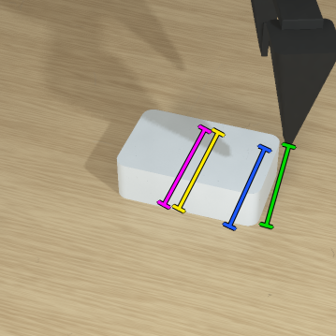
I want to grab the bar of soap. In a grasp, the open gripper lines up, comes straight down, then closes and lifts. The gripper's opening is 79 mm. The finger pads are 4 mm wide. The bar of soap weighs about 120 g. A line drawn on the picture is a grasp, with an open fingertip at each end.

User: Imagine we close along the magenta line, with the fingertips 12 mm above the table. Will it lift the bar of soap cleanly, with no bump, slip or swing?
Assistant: Yes.
